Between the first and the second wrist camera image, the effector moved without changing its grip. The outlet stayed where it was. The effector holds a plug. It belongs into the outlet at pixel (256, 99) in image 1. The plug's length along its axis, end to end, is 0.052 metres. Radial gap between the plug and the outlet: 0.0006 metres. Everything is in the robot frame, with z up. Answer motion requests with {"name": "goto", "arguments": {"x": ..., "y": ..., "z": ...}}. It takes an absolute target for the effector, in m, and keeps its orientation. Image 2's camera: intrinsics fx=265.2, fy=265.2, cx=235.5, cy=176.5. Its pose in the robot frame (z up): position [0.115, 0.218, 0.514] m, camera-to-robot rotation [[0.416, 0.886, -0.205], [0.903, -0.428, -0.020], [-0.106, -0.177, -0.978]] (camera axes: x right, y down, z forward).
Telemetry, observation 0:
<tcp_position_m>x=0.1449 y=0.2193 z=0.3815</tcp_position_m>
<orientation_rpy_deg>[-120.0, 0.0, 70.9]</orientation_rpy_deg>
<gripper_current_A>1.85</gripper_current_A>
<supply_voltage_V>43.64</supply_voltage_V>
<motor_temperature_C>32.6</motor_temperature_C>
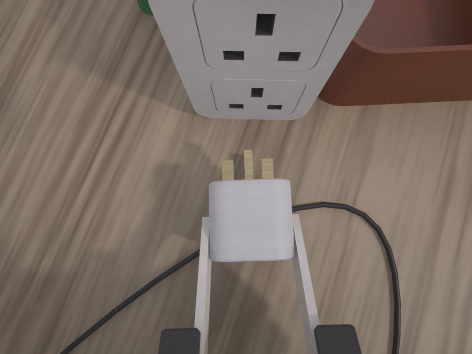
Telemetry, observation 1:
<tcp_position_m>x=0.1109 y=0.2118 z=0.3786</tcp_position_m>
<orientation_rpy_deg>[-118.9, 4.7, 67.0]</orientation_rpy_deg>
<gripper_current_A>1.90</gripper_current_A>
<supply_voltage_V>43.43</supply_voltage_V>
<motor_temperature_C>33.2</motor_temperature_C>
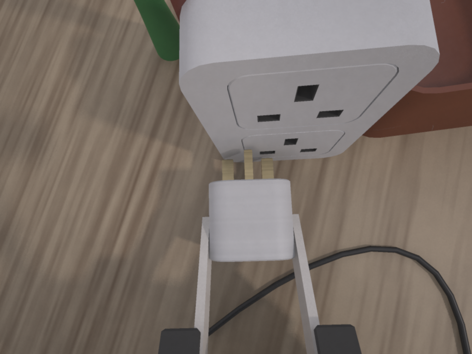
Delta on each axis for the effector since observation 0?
x=-0.0340 y=-0.0075 z=-0.0029

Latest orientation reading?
[-118.9, 4.7, 67.0]
